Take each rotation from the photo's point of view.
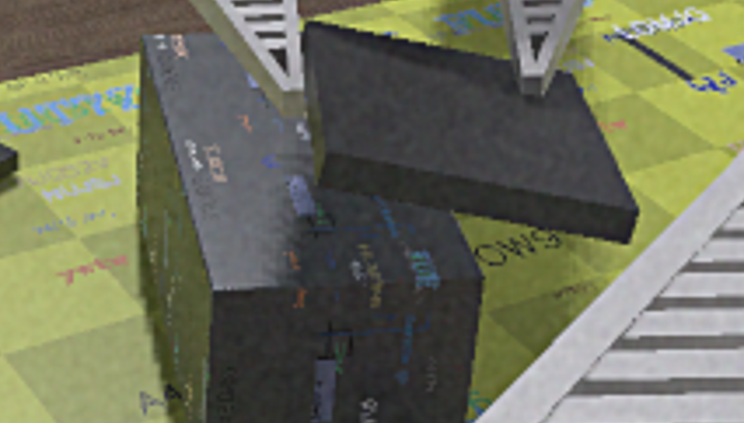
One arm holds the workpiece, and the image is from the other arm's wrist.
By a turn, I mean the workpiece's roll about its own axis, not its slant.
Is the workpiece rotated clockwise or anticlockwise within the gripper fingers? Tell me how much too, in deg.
15.6 deg clockwise
